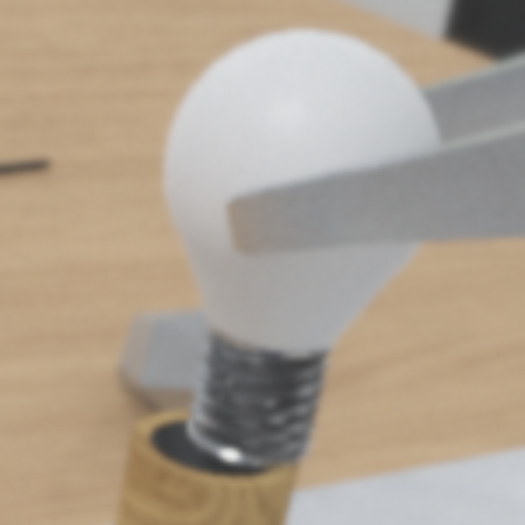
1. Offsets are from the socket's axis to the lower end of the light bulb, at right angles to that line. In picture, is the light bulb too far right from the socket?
Yes
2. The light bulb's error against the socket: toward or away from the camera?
Away
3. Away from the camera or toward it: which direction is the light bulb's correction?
Toward the camera.
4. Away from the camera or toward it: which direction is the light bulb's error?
Away from the camera.
